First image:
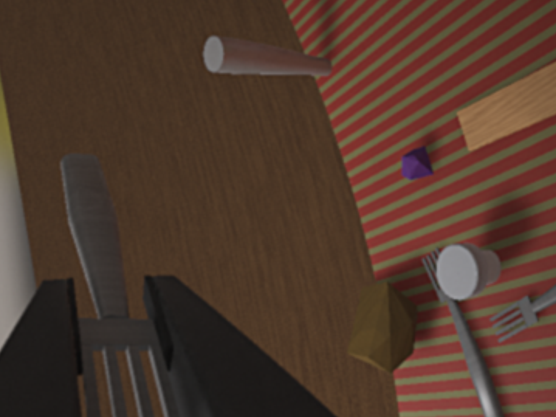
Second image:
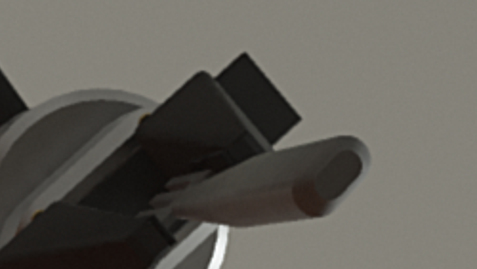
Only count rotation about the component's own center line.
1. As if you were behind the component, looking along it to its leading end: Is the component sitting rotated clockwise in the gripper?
Yes
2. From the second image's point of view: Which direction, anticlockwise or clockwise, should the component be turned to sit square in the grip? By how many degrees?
Clockwise, 4°
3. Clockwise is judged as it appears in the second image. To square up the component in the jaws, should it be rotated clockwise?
Yes
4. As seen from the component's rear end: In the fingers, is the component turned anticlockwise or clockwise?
Clockwise
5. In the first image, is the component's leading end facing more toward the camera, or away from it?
Away
